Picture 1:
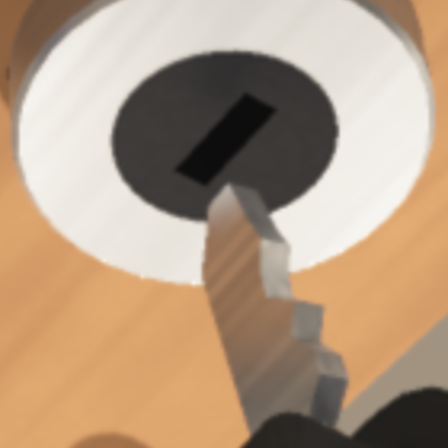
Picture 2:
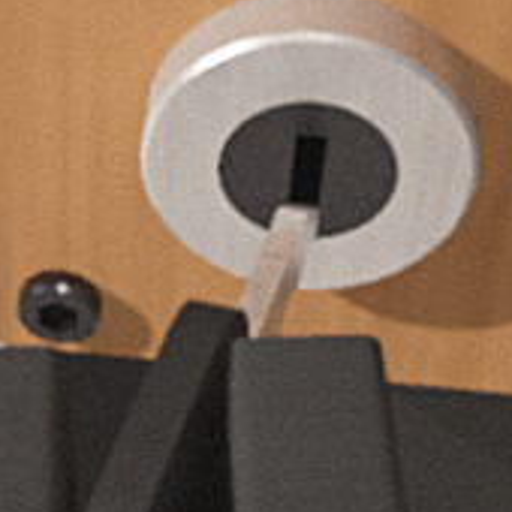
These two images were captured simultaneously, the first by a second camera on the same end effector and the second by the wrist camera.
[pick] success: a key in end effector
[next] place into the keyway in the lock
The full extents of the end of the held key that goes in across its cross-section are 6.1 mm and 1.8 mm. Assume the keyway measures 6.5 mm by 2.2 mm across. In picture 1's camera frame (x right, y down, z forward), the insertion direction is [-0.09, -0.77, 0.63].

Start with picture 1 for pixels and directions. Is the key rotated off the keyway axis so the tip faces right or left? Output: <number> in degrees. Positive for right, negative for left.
-9

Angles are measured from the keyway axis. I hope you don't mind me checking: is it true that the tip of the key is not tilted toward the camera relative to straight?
No

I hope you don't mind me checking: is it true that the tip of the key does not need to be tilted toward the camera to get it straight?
Yes

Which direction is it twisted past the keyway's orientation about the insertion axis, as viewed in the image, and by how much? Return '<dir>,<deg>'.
counterclockwise,3

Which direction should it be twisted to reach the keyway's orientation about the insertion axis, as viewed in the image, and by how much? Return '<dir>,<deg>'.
clockwise,3
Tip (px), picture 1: (233, 198)
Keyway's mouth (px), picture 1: (225, 139)
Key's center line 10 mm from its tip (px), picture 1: (282, 351)
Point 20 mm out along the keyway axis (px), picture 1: (257, 423)
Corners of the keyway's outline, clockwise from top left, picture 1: (245, 91), (278, 109), (206, 186), (173, 169)
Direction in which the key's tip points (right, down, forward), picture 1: [-0.26, -0.82, 0.51]
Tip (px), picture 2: (303, 216)
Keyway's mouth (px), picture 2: (307, 172)
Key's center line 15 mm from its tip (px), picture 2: (240, 373)
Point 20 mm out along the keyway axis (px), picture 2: (294, 389)
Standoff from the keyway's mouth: 0.45 cm
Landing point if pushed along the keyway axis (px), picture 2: (306, 172)
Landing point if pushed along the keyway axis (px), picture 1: (226, 140)

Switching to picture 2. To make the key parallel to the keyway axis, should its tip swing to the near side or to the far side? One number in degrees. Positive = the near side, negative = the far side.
1
